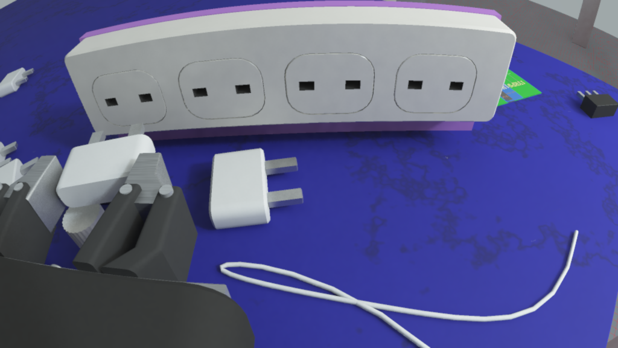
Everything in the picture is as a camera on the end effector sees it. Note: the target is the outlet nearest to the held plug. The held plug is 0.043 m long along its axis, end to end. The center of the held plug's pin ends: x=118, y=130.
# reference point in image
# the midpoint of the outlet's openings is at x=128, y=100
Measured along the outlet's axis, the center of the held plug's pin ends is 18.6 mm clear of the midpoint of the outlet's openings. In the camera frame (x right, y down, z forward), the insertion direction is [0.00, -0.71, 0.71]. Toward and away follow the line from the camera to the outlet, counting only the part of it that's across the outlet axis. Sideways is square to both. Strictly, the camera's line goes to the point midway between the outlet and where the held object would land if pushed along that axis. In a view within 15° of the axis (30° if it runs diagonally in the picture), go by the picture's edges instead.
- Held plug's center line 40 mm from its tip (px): x=101, y=187
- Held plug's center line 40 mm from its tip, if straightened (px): x=85, y=189
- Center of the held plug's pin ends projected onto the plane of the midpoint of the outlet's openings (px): x=131, y=108
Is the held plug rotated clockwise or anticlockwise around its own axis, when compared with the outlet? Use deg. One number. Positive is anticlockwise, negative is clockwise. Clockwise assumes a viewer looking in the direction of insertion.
-2
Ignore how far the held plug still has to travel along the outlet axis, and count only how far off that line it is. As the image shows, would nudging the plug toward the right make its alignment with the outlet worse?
Yes
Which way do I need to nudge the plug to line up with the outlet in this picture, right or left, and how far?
Left, 4 mm
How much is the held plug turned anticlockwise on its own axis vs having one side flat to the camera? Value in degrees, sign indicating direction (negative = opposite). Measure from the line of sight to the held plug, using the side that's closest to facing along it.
35
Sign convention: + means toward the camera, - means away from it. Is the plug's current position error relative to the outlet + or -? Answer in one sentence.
The error is -.
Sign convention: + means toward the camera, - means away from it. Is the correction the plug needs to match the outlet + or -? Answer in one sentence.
The correction is +.
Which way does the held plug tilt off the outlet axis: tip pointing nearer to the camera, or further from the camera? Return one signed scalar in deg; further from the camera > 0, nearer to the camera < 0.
9
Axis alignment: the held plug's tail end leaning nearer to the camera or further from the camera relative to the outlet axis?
Nearer
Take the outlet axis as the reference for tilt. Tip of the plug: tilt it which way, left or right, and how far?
8° to the right
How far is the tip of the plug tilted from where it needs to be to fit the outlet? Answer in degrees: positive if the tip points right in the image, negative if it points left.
-8°
